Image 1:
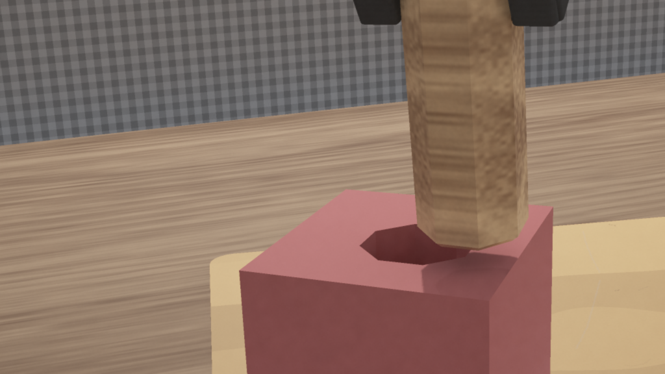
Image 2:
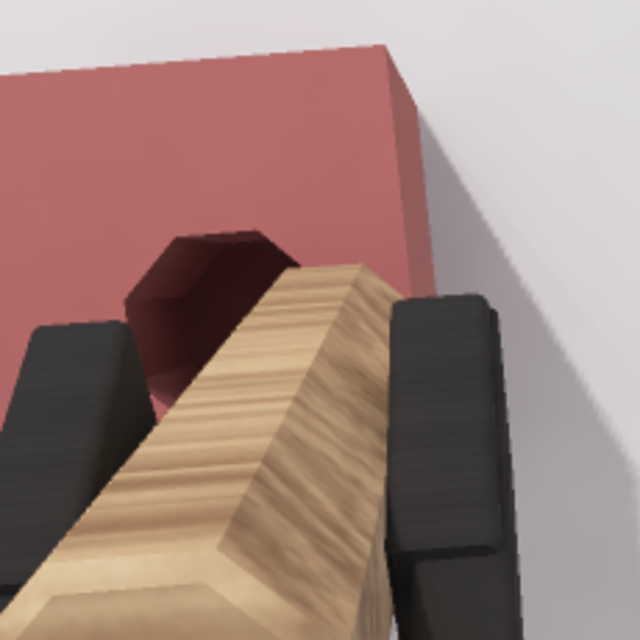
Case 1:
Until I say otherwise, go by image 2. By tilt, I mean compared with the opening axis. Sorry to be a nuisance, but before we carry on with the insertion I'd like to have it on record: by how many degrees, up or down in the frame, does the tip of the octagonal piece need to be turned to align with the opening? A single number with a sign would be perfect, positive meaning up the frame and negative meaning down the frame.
-8.5°
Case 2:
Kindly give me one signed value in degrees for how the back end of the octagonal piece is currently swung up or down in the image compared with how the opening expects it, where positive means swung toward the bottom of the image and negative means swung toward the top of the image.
+8.5°
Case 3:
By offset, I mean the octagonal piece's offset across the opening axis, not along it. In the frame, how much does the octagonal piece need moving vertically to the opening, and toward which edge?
2.2 mm, toward the top edge
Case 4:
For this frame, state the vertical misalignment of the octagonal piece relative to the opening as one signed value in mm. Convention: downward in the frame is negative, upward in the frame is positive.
-2.2 mm
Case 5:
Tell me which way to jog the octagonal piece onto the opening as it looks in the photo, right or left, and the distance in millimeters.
Left, 12.1 millimeters
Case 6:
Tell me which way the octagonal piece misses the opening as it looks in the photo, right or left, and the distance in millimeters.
Right, 12.1 millimeters
